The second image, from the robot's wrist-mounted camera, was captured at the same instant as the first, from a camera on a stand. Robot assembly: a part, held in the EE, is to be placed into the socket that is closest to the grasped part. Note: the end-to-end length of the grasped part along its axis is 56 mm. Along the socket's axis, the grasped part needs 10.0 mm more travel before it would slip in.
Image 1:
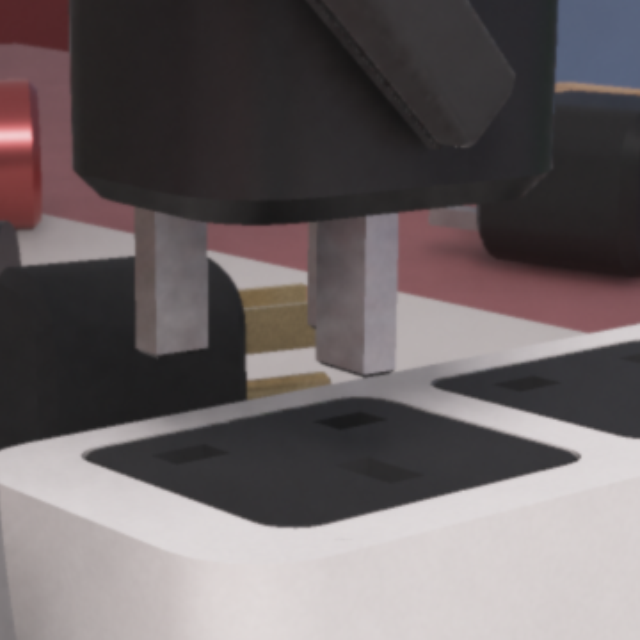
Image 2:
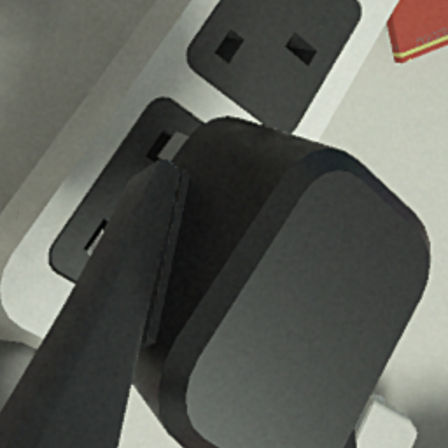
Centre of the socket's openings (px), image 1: [330, 455]
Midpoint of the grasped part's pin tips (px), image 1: [311, 356]
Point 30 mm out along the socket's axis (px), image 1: [331, 165]
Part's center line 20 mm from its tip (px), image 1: [312, 162]
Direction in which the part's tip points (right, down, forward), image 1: [0.00, 0.96, 0.27]
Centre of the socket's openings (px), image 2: [165, 213]
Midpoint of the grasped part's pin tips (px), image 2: [172, 219]
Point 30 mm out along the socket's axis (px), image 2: [224, 255]
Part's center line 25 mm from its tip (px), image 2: [224, 256]
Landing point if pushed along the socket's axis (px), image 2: [155, 207]
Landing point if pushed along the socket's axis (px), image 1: [311, 449]
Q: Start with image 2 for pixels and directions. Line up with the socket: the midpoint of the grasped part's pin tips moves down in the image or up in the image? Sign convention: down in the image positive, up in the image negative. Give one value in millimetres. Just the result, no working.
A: 1.7
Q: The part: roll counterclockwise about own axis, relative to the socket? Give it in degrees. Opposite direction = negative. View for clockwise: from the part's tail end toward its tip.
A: -4
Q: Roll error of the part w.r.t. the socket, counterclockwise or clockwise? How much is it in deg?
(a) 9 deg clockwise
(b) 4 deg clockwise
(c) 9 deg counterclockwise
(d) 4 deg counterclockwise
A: b
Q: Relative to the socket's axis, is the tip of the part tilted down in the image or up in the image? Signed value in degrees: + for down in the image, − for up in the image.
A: 0
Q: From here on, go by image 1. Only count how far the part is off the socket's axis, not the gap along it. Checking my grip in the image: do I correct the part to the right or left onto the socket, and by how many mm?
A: Right, 2.0 mm
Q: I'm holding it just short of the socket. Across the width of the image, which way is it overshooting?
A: To the left.
